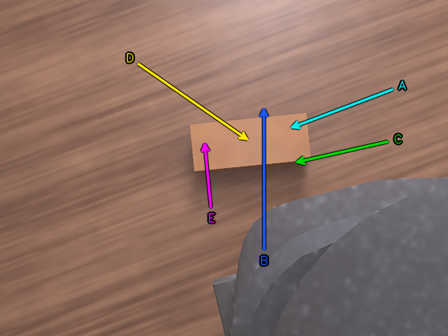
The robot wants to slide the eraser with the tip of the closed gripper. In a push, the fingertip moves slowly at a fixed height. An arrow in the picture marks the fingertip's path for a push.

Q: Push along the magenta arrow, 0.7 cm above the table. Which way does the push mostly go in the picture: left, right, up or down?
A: up

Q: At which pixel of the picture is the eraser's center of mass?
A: (250, 143)

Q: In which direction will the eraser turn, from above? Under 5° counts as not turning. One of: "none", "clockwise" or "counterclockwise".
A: clockwise
